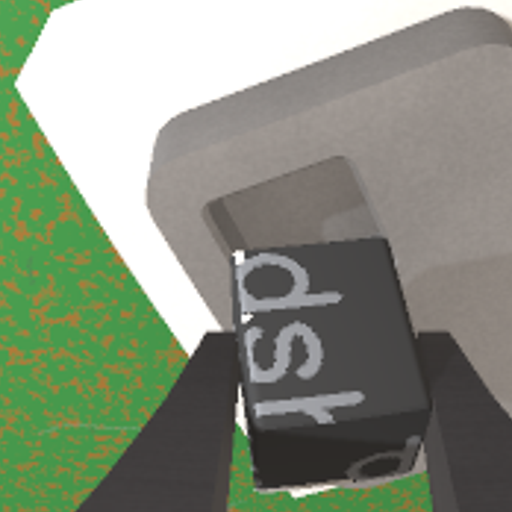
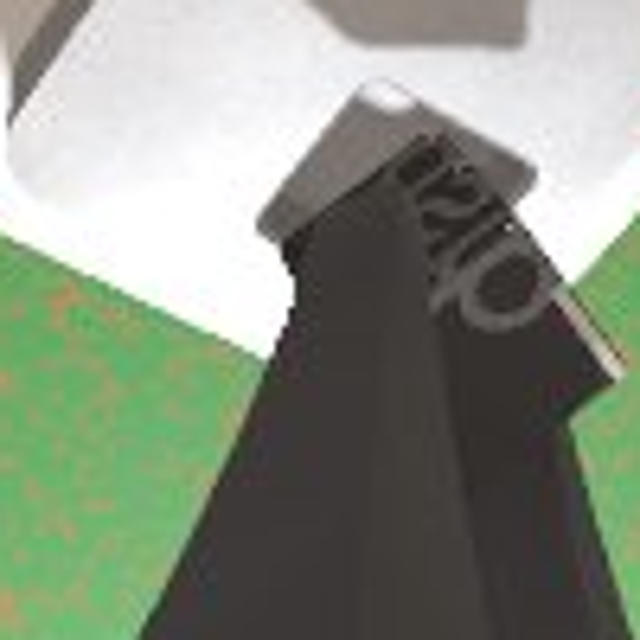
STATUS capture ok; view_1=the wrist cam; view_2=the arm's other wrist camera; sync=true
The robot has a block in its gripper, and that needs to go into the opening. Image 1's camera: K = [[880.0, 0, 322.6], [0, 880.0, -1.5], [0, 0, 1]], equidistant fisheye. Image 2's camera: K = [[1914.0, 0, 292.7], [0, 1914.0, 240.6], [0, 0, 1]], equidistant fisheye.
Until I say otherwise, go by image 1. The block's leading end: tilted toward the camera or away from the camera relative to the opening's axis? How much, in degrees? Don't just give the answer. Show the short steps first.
If it were straight, the block would be seen about 41° from end-on
It's seen about 56° from end-on
Its rear end leans 56 - 41 = 15° away from the camera, so its leading end points toward the camera
So: toward, 15°
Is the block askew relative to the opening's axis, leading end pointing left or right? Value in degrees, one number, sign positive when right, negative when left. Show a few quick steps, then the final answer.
Leading end at (307, 287)
20 mm back along its center line: (336, 436)
If it were straight, that would be at (318, 413)
The difference has a component of 15.9 px right
At about 9.67 px/mm, that's 15.9 / 9.67 = 1.6 mm
Its rear end leans asin(1.6 / 20) = 5° that way, so its leading end points left
So: -5
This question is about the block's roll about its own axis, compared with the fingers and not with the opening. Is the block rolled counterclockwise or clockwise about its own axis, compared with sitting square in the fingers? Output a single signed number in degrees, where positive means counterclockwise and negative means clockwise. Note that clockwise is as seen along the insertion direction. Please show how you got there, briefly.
Across its leading end, its midline runs from (231, 294) to (381, 279)
Square in the fingers, that would run from (231, 296) to (381, 277)
So it's rolled about 2° clockwise
So: -2
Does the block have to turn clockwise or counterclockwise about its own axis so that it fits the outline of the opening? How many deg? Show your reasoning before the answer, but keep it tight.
Across its leading end, its midline runs from (231, 294) to (381, 279)
Matched to the opening, that would run from (237, 309) to (378, 263)
So it's rolled about 22° clockwise
So: counterclockwise, 22°
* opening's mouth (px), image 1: (302, 239)
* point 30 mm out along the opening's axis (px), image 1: (318, 418)
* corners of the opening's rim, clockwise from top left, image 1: (204, 208), (345, 158), (394, 266), (263, 310)
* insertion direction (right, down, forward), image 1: [-0.07, -0.38, 0.92]
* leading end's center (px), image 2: (410, 256)
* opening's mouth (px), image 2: (396, 199)
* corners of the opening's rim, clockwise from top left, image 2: (373, 81), (535, 172), (417, 307), (257, 227)
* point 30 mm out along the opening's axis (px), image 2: (439, 413)
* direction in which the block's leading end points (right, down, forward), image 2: [-0.22, -0.39, 0.90]
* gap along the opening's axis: 9.1 mm
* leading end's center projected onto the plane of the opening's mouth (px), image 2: (398, 197)
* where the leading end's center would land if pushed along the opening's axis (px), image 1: (303, 241)
